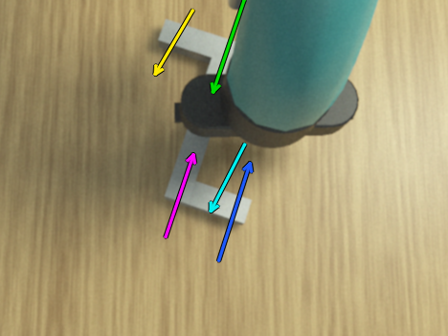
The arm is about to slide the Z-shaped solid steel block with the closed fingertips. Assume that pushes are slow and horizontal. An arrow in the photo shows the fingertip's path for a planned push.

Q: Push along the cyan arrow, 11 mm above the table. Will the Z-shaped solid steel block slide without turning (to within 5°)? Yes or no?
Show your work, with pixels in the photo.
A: The push goes from (244, 144) to (210, 211).
In the photo, it goes mostly down.
The center of mass is at (203, 120).
The push's line passes right of the center of mass.
Pushing down, right of the center of mass, turns it clockwise.
Answer: No
